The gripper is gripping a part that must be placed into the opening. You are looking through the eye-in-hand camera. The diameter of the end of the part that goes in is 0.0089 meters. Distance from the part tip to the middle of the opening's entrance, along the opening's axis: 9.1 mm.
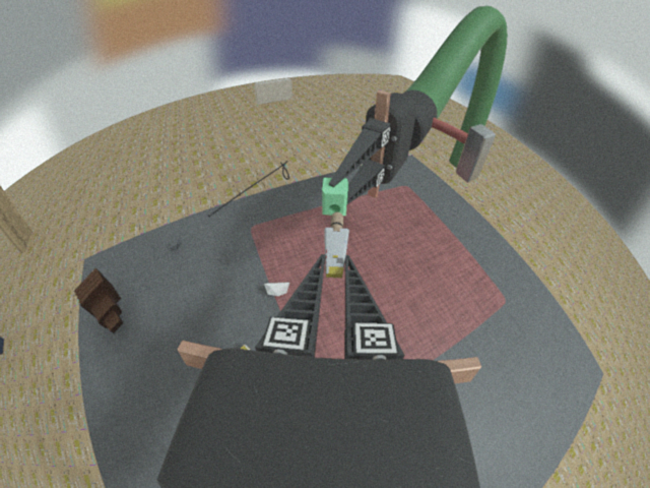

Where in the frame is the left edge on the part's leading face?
[331, 216]
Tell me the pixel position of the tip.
[337, 216]
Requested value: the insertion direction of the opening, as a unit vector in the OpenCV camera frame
[0.07, -0.76, 0.64]
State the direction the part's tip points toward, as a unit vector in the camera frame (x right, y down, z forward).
[0.07, -0.76, 0.64]
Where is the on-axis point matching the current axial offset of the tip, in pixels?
[334, 217]
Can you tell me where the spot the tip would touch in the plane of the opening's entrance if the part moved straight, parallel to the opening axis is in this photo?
[337, 208]
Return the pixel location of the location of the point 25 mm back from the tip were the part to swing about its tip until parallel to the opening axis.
[336, 241]
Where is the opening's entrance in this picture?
[334, 208]
